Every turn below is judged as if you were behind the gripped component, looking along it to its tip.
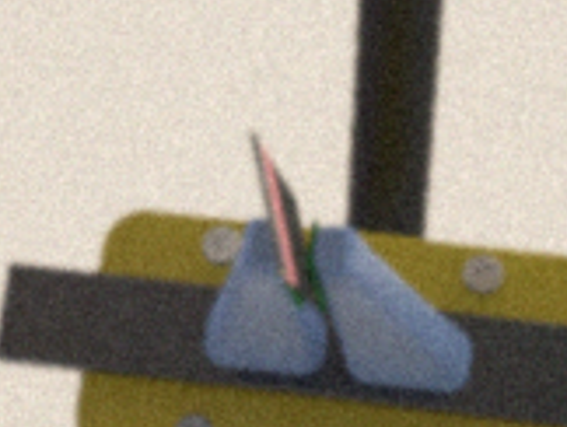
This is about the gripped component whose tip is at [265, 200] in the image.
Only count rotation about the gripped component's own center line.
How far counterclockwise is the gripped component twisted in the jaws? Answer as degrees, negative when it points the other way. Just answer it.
-19
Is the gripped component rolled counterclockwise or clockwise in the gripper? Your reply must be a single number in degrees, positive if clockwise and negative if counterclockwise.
+19
